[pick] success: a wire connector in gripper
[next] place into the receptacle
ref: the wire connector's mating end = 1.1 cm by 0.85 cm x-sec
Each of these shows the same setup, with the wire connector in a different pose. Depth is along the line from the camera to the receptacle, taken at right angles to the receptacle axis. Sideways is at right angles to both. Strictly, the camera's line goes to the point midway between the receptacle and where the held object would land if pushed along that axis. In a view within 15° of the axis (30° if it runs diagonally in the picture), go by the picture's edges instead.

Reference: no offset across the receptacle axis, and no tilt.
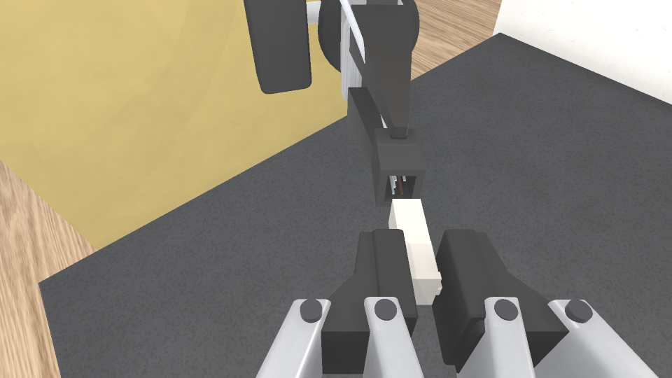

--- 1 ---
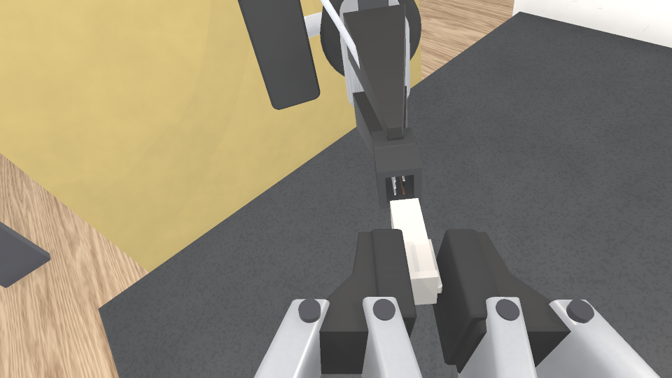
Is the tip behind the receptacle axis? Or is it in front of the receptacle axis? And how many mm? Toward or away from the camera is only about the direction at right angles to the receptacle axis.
in front, 0.1 mm
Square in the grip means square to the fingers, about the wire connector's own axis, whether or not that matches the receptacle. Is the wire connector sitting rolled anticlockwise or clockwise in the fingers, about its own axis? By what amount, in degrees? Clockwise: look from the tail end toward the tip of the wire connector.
anticlockwise, 9 degrees
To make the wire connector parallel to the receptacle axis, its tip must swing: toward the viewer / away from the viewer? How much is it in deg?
0 degrees
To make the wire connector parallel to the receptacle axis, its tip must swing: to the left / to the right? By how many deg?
0 degrees
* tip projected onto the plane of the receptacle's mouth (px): (400, 189)
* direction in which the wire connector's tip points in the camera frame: [0.00, -0.68, 0.73]
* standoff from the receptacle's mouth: 10.1 mm

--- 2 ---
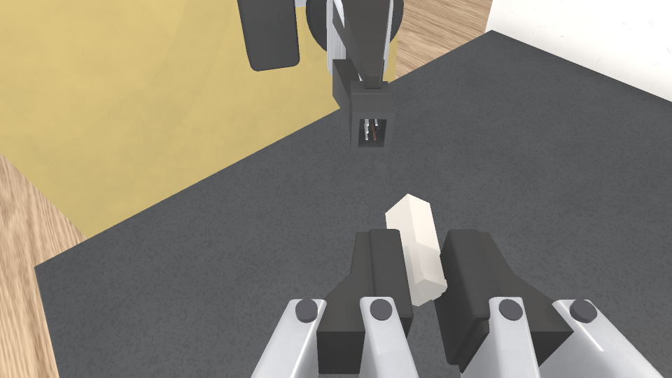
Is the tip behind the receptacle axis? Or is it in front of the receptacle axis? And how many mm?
behind, 10.3 mm
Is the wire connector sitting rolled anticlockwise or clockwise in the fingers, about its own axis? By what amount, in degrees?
clockwise, 31 degrees
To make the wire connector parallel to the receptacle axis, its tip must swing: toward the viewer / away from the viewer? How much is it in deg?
away, 5 degrees
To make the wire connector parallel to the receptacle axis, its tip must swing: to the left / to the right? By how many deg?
left, 1 degree
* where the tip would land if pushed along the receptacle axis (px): (395, 152)
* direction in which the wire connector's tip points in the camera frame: [0.00, -0.74, 0.67]
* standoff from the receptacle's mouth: 28.2 mm

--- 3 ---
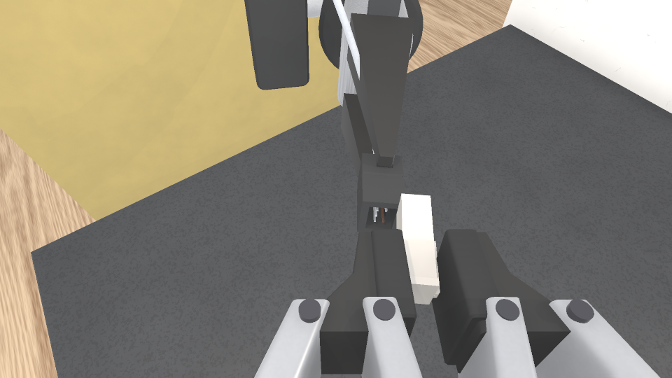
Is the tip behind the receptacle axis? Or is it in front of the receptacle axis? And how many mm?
in front, 10.4 mm
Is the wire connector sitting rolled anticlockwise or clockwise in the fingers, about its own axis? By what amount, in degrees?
0 degrees
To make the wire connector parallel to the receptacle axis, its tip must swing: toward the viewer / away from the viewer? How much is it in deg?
away, 4 degrees
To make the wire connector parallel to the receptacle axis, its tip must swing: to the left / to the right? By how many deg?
left, 4 degrees
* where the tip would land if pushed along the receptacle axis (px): (411, 196)
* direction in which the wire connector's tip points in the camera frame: [0.09, -0.79, 0.61]
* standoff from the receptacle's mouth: 3.4 mm

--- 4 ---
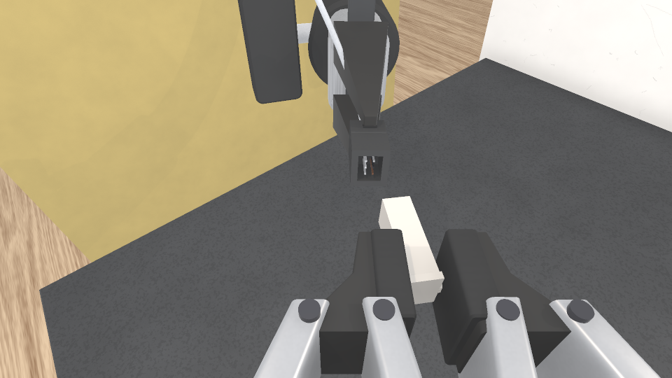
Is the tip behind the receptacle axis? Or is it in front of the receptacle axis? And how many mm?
in front, 5.7 mm
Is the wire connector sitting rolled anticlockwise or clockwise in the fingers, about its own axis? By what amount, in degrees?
clockwise, 1 degree
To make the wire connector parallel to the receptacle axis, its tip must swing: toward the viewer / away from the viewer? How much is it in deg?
away, 9 degrees
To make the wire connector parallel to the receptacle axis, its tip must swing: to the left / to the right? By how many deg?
right, 7 degrees
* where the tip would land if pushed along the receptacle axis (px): (383, 154)
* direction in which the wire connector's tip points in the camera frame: [-0.16, -0.72, 0.67]
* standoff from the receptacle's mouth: 30.0 mm

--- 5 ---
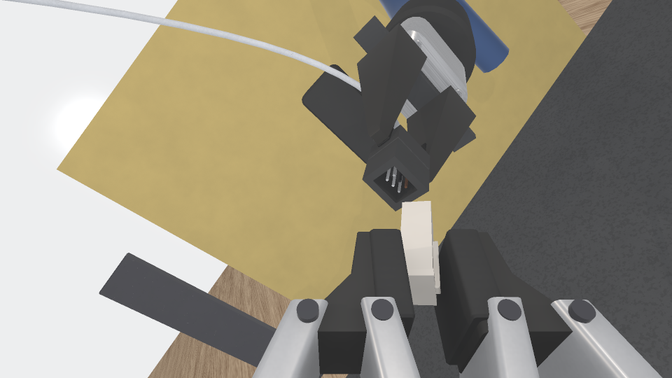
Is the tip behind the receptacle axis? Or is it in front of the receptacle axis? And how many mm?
behind, 3.9 mm
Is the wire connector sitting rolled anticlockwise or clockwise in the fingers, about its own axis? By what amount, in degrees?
anticlockwise, 14 degrees
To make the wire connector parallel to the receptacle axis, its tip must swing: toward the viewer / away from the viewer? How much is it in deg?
away, 4 degrees
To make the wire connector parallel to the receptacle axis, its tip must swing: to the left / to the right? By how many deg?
right, 2 degrees
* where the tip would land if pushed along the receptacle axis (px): (419, 197)
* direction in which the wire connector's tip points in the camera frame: [0.17, -0.63, 0.75]
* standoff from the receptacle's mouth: 8.8 mm

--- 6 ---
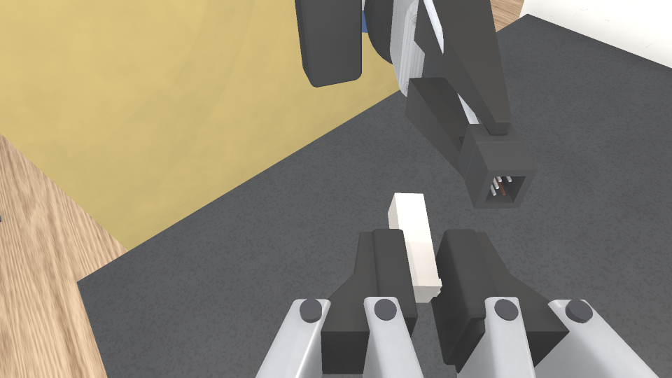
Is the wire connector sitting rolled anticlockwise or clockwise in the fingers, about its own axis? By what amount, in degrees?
clockwise, 3 degrees
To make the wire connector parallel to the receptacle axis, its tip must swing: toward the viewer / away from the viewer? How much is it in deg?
away, 9 degrees
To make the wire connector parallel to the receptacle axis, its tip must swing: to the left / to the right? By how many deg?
left, 3 degrees
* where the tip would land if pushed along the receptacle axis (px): (403, 195)
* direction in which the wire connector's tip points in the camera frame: [-0.01, -0.82, 0.58]
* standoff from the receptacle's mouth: 3.1 mm

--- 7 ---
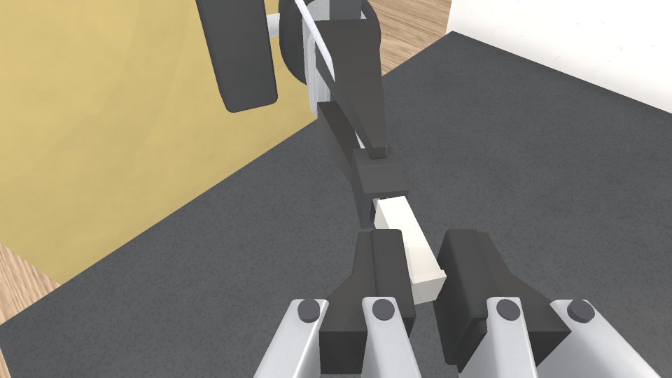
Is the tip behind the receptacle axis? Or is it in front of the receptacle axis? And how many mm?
in front, 5.5 mm
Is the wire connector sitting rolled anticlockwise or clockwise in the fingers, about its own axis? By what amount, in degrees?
clockwise, 1 degree
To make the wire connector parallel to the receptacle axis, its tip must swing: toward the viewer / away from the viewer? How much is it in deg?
away, 5 degrees
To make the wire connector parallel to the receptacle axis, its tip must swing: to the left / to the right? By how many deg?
right, 5 degrees
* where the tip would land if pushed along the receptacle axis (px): (385, 198)
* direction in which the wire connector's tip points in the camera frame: [-0.23, -0.71, 0.66]
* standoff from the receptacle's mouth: 4.9 mm
